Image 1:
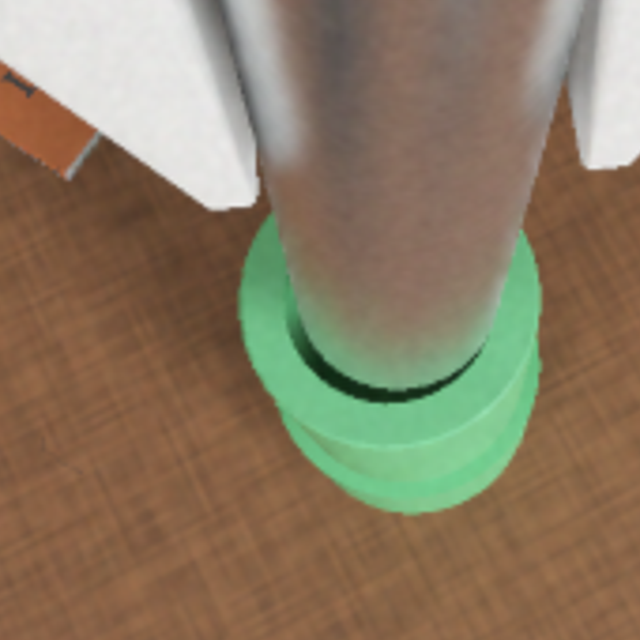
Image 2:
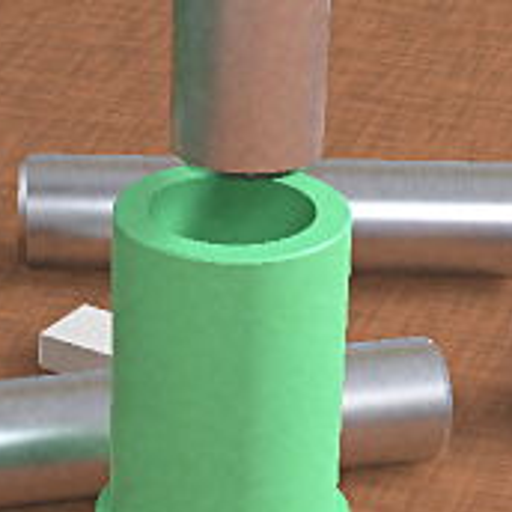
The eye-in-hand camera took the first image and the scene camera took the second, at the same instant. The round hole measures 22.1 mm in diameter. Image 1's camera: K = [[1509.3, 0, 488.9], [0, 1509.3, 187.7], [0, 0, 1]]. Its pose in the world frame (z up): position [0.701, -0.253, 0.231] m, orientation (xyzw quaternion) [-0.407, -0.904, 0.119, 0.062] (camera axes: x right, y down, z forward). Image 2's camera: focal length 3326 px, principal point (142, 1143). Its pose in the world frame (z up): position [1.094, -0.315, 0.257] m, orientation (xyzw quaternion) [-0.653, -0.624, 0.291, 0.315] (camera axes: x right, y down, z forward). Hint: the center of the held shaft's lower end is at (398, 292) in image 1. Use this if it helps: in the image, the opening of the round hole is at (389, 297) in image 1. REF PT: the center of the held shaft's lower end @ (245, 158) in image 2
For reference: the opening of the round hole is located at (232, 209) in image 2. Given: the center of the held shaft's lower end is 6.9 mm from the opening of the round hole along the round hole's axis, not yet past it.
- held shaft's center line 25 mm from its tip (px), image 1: (399, 219)
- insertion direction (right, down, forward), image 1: [-0.02, 0.26, 0.96]
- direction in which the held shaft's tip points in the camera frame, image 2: [-0.02, 0.81, 0.58]
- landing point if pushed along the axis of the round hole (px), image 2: (243, 208)
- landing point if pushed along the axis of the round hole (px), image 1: (401, 305)
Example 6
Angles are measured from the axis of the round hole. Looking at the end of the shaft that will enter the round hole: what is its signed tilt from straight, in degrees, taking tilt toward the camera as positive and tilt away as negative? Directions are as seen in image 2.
4°
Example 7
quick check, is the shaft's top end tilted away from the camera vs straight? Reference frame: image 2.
yes
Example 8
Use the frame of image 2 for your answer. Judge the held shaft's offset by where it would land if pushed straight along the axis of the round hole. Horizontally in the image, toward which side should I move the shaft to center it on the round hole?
The left.
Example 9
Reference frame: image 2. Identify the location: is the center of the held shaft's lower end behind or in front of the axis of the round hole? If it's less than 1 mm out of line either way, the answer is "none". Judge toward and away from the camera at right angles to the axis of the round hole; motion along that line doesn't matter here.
none
